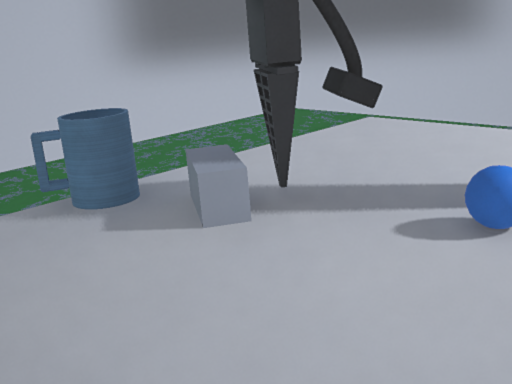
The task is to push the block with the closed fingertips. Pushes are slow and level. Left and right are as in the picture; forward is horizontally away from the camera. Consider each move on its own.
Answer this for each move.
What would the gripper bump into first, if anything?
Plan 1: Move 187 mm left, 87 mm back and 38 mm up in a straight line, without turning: The block
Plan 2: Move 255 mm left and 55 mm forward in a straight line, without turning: The block
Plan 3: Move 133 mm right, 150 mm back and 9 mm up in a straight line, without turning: Nothing
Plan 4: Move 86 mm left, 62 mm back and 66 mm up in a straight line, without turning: The block
